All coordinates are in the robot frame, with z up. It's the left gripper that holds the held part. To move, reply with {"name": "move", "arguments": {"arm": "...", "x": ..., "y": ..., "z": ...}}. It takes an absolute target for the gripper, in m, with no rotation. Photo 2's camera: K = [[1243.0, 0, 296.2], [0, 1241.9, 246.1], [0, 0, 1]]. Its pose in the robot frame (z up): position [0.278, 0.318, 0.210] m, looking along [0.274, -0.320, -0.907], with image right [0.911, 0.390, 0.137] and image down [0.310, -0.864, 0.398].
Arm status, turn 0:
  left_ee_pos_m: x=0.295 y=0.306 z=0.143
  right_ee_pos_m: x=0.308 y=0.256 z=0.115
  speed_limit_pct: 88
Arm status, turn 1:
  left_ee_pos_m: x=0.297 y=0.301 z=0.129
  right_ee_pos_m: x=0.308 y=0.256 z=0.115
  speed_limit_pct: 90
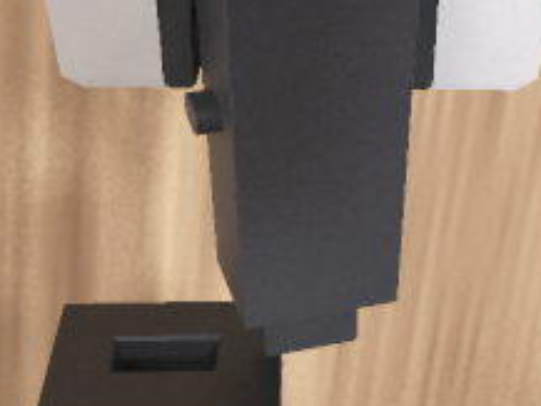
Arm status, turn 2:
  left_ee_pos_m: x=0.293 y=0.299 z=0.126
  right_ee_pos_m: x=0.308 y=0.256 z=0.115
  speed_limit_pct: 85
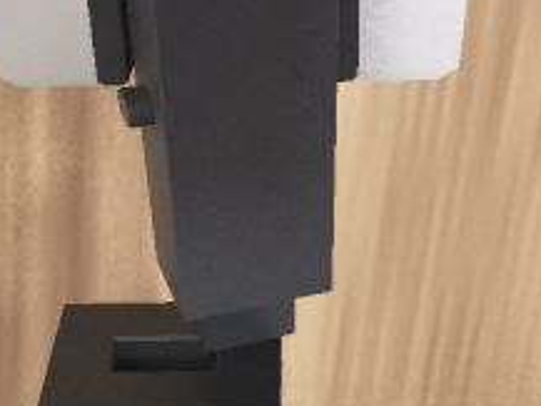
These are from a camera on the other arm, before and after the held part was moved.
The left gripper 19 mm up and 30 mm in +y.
{"name": "move", "arguments": {"arm": "left", "x": 0.293, "y": 0.329, "z": 0.145}}
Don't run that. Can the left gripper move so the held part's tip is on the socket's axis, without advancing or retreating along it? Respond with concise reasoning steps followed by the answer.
Now at x=0.293 y=0.299 z=0.126
Move by x=-0.006 y=-0.003 z=0.002
x: 0.293 - 0.006 = 0.287
y: 0.299 - 0.003 = 0.296
z: 0.126 + 0.002 = 0.128
Answer: {"name": "move", "arguments": {"arm": "left", "x": 0.287, "y": 0.296, "z": 0.128}}
